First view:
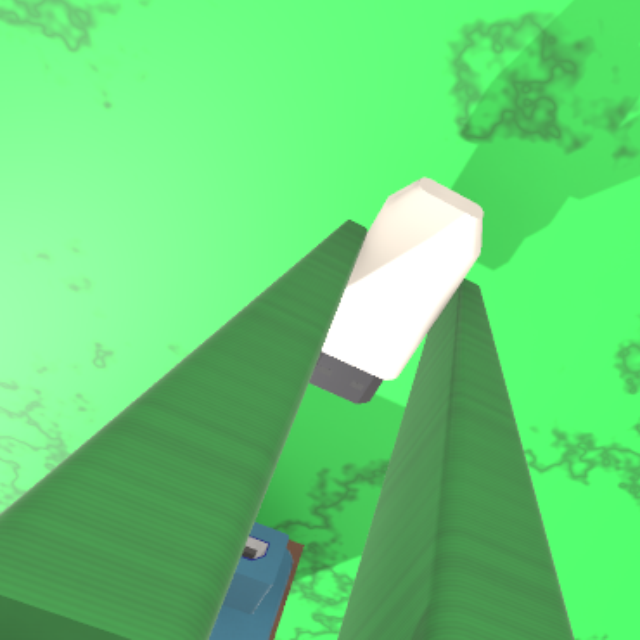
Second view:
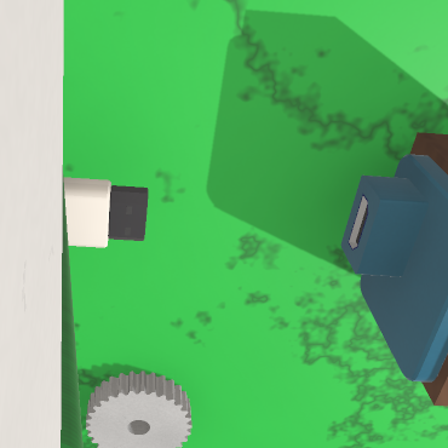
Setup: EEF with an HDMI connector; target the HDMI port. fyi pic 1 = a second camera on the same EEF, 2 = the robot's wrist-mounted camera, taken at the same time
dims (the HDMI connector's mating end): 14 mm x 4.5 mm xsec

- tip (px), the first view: [334, 385]
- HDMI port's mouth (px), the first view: [233, 541]
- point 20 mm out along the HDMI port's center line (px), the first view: [268, 485]
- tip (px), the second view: [146, 216]
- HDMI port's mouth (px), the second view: [359, 224]
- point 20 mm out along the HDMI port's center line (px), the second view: [280, 219]
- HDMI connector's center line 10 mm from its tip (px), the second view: [105, 214]
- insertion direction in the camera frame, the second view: [1.00, 0.07, 0.03]
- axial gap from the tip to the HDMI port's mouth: 54.0 mm
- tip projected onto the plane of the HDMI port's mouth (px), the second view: [363, 231]
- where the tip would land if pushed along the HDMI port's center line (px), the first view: [228, 554]
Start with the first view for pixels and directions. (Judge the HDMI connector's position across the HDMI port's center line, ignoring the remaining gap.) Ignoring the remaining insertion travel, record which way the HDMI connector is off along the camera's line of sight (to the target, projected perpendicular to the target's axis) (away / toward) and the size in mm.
Toward, 3.1 mm
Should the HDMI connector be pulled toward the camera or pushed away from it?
pushed
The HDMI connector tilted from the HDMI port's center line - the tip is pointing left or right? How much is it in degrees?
0°
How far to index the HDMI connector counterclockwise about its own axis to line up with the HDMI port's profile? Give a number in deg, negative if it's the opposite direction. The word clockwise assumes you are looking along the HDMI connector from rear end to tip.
1
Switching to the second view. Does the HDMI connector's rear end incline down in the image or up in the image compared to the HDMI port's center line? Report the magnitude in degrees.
0°
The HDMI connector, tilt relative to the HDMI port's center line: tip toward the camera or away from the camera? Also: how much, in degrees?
0°
